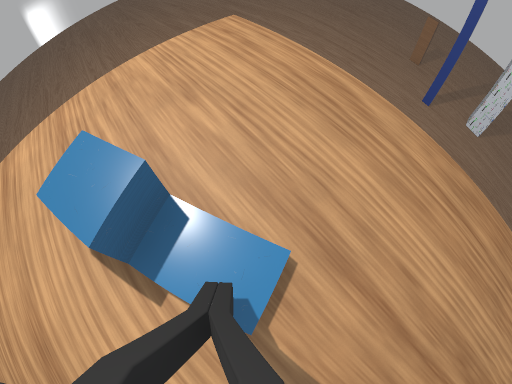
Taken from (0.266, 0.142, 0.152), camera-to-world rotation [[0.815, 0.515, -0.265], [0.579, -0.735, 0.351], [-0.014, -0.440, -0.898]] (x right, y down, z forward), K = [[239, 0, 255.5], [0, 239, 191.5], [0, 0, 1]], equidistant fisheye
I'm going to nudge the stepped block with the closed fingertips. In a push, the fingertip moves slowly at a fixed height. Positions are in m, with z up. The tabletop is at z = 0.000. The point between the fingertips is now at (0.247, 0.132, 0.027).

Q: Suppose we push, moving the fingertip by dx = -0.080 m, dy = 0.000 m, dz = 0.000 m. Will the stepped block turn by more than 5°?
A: No

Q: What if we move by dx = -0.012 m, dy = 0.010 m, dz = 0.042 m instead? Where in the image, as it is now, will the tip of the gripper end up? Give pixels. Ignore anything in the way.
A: (190, 247)

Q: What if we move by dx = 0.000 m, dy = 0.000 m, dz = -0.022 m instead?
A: (224, 295)
